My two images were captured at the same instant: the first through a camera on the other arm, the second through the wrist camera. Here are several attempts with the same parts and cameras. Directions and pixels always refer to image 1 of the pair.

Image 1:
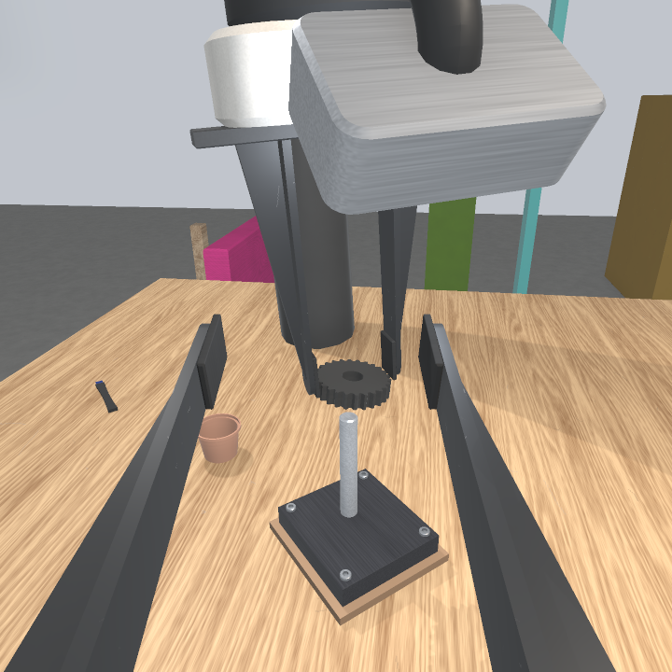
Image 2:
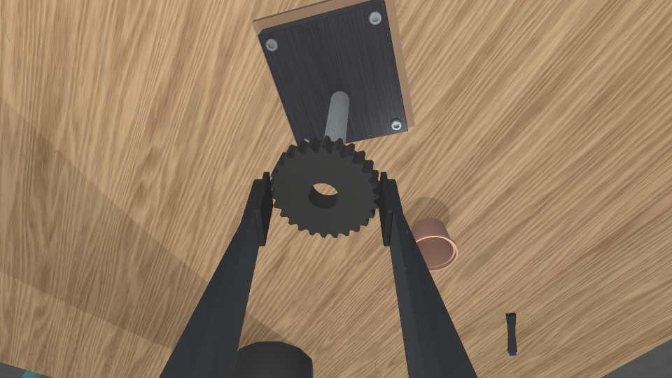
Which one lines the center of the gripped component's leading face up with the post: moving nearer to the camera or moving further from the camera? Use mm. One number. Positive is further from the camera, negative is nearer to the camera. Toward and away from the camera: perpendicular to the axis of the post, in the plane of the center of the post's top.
+3.3
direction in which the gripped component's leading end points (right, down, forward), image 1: [-0.07, 0.92, 0.39]

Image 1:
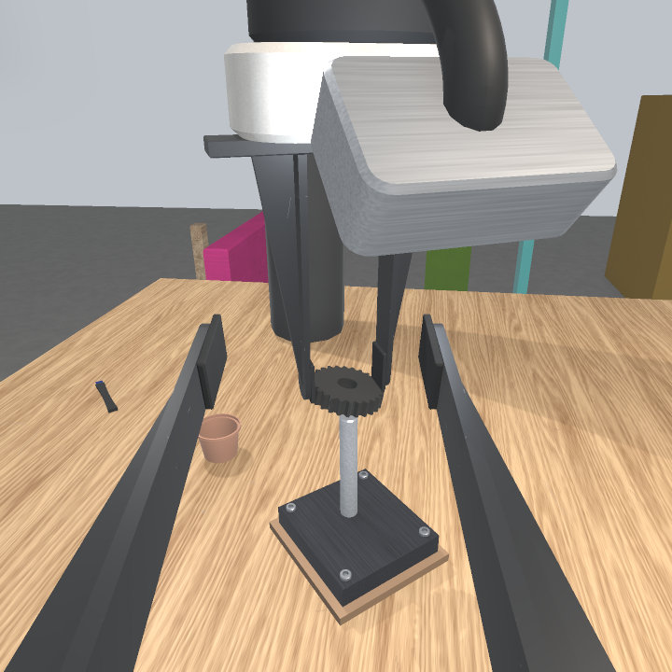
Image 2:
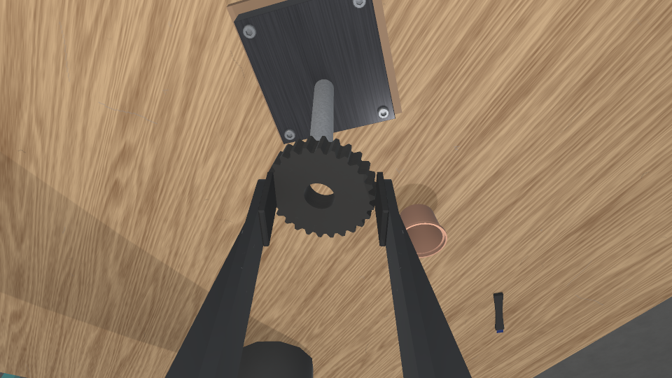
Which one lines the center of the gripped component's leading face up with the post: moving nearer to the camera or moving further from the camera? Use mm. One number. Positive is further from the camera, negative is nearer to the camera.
-0.6
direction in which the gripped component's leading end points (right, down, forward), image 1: [-0.17, 0.91, 0.39]

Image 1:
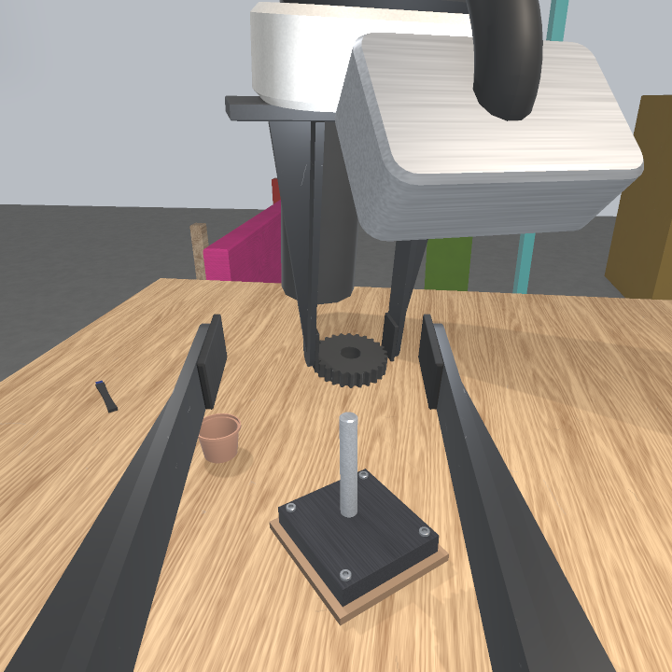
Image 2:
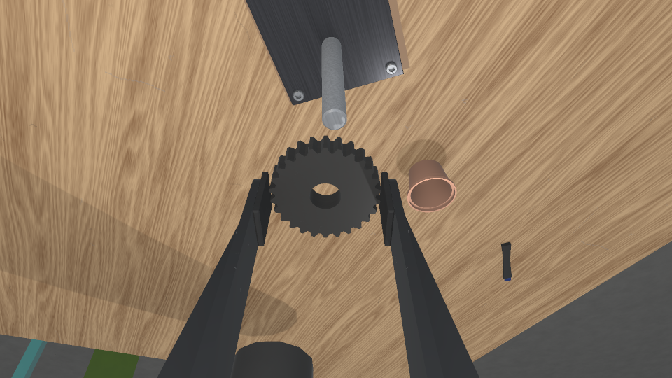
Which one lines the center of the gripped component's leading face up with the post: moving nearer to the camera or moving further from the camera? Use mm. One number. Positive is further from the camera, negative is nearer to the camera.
-10.5
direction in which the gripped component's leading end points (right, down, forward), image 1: [-0.05, 0.85, 0.52]

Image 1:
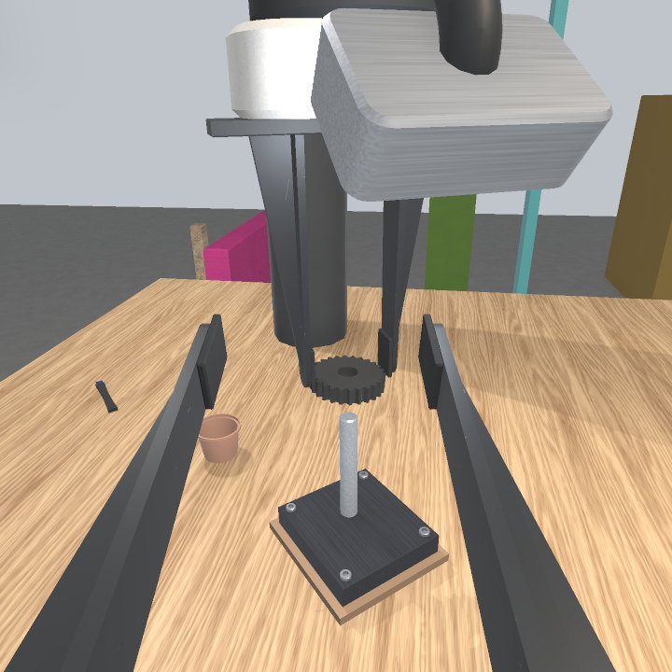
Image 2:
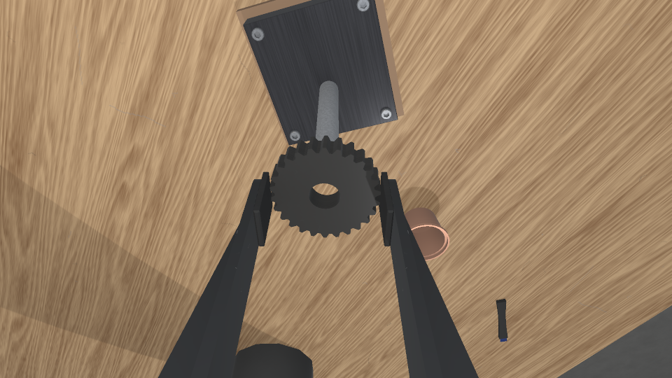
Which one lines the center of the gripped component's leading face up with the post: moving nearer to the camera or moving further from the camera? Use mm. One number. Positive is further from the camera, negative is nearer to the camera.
-1.5
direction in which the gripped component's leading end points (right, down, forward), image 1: [-0.03, 0.92, 0.39]

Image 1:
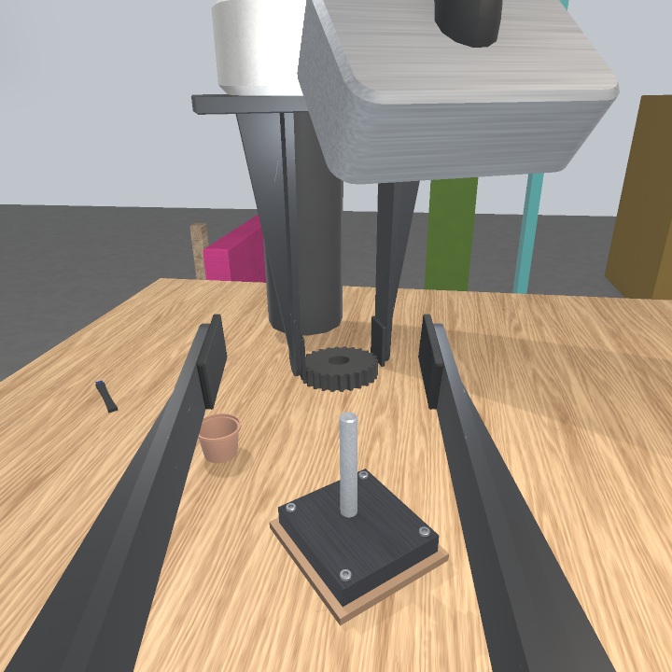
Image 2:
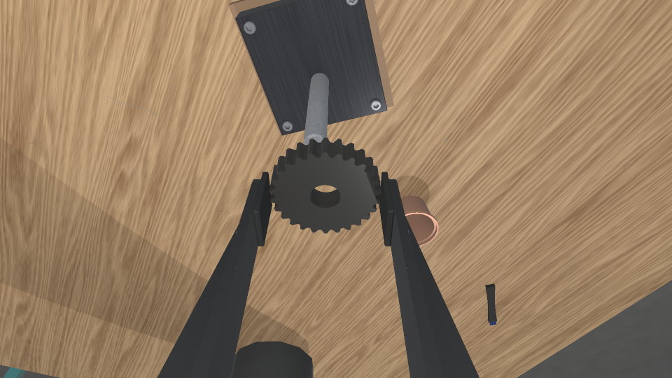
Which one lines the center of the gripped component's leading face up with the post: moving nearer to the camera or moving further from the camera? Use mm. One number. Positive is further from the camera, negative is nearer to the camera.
+2.2
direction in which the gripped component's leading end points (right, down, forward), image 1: [0.04, 0.94, 0.33]

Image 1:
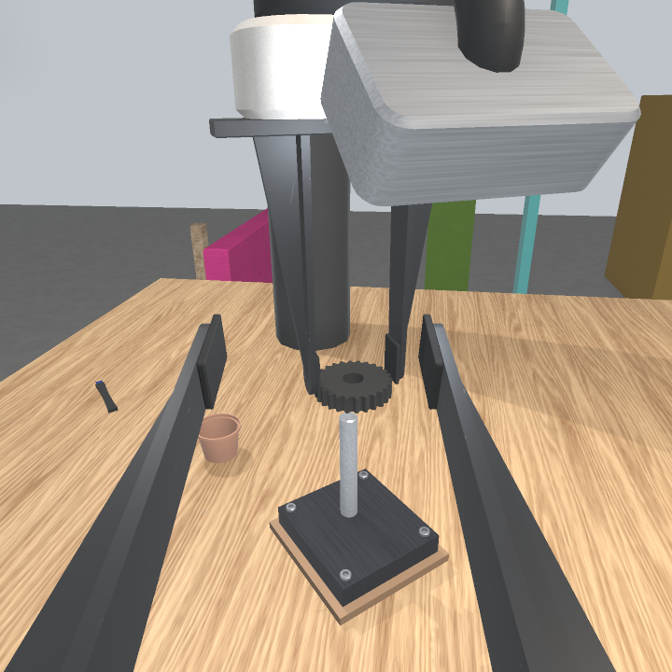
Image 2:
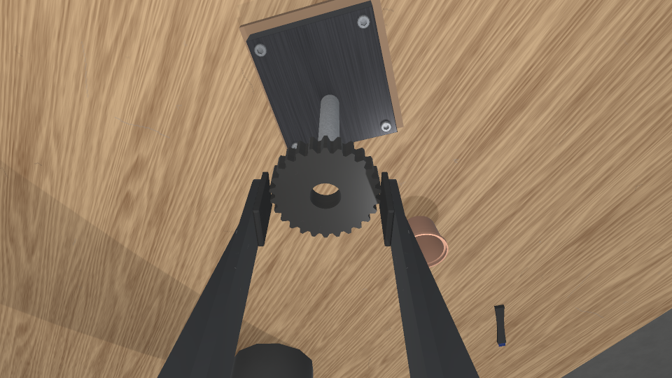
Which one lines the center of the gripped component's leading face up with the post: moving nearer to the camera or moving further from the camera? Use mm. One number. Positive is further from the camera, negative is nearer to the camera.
+5.3
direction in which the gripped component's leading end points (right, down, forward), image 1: [0.02, 0.91, 0.41]
